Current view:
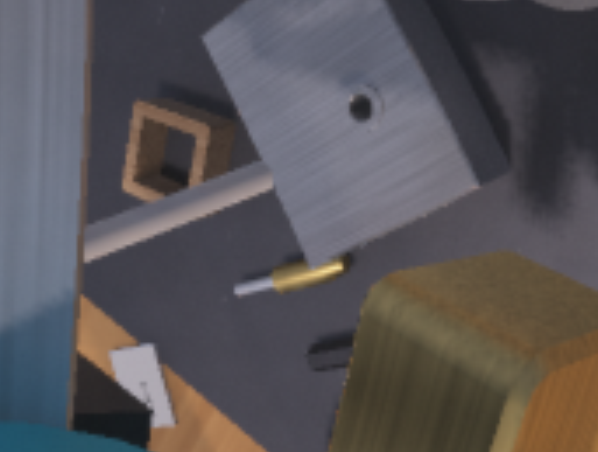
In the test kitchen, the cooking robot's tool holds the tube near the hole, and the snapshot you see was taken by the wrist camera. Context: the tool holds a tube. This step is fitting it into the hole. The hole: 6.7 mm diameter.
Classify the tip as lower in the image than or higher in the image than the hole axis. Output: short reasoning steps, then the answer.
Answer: Tip at (263, 175), hole at (360, 108)
Gap along the axis ≈ 44.8 mm
Pushed straight in, it lands at (356, 151)
Its miss has a component of 41.4 px down in the image
Scale that way ≈ 4.0 px/mm
Offset = 41.4 / 4.0 = 10.4 mm
Answer: lower

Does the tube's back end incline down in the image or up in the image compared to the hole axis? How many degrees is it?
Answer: down, 6°

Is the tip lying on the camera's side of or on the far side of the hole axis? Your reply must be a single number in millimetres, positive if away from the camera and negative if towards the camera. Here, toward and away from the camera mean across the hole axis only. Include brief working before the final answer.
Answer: Tip at (263, 175), hole at (360, 108)
Gap along the axis ≈ 44.8 mm
Pushed straight in, it lands at (356, 151)
Its miss has a component of 12.7 px away from the camera
Scale that way ≈ 3.41 px/mm
Offset = 12.7 / 3.41 = 3.7 mm
Answer: 3.7

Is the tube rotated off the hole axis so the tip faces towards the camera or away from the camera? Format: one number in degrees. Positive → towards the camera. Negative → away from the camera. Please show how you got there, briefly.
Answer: Tip at (263, 175)
30 mm back along its center line: (148, 220)
If it were straight, that would be at (177, 197)
The difference has a component of 40.7 px away from the camera
At about 3.89 px/mm, that's 40.7 / 3.89 = 10.5 mm
Its back end leans asin(10.5 / 30) = 20° that way, so its tip points towards the camera
Answer: 20
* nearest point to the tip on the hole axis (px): (267, 124)
